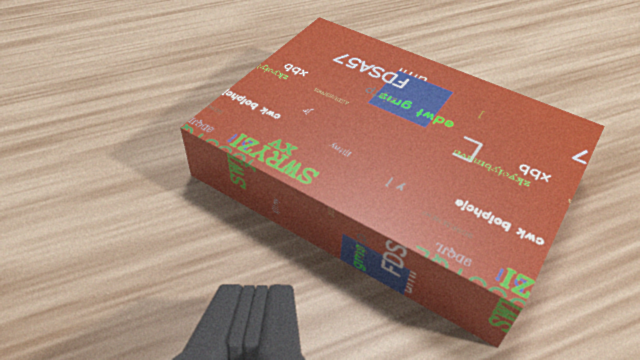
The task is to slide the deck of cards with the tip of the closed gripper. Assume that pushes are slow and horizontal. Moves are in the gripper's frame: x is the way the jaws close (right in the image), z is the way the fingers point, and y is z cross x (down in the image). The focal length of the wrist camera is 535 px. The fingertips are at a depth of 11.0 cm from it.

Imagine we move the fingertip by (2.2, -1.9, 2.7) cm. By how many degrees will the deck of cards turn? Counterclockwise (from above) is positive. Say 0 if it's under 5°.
0
